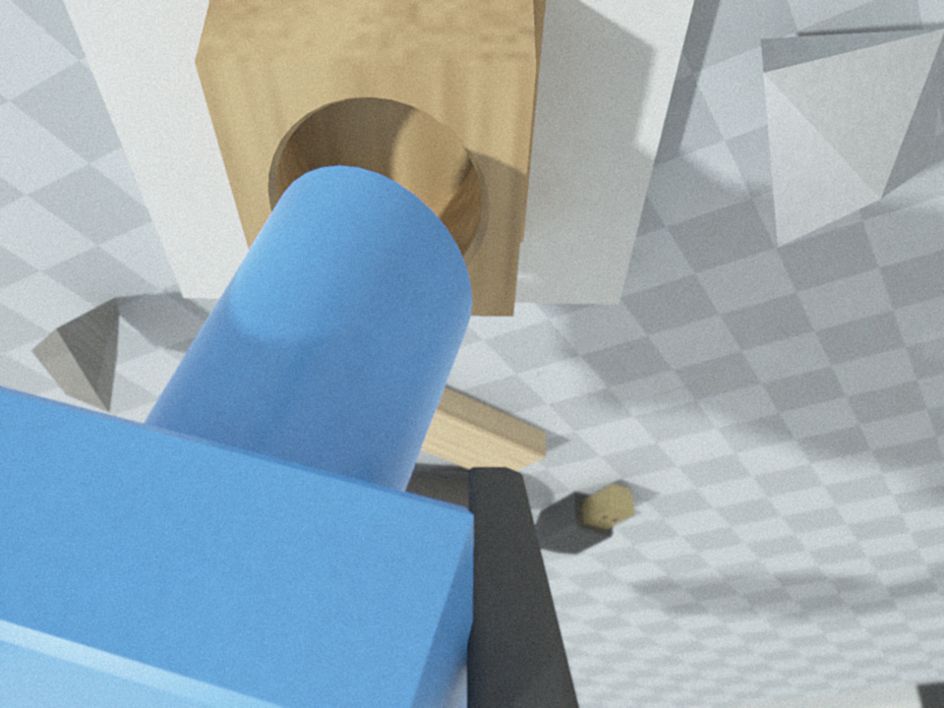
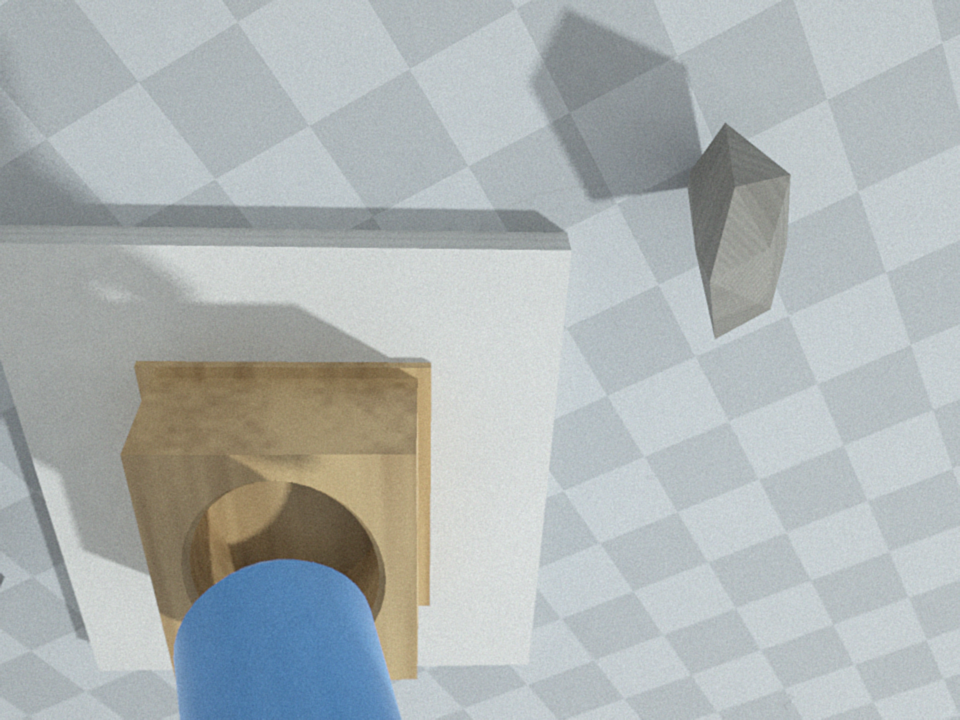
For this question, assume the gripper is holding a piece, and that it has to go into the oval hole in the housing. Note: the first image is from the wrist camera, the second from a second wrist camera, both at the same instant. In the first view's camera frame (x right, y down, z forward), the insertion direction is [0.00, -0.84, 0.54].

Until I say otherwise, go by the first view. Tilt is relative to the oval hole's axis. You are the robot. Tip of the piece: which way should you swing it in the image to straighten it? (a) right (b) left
b

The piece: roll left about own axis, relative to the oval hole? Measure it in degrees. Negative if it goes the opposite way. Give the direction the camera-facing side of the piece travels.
1

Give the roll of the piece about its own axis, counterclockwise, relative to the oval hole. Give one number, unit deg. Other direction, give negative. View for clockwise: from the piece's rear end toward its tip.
1

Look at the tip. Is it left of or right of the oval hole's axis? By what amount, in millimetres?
0 mm

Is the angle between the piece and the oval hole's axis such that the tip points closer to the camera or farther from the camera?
Farther

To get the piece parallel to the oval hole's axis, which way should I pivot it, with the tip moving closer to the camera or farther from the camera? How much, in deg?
Closer, 3°

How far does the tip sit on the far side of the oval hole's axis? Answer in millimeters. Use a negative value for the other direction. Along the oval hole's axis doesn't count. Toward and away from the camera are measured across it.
0

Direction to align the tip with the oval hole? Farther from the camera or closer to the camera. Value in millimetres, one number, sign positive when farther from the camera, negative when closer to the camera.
0
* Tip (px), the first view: (375, 272)
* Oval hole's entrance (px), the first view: (380, 210)
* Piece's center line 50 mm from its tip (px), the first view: (198, 634)
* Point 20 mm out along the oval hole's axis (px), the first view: (370, 332)
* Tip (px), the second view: (275, 639)
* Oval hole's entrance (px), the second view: (285, 579)
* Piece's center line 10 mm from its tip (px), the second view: (288, 703)
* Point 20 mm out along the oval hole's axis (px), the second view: (266, 698)
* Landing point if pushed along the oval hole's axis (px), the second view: (285, 580)
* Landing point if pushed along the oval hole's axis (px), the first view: (380, 209)

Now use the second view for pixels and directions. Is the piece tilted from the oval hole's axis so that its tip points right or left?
Left
